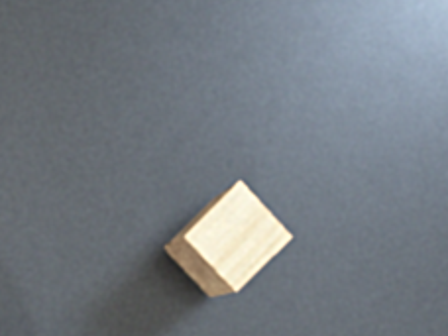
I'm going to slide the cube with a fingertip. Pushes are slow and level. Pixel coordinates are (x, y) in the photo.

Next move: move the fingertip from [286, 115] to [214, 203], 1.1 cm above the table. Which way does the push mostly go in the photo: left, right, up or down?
down

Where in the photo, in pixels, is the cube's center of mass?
[224, 242]

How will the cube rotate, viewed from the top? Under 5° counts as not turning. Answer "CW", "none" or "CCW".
CCW
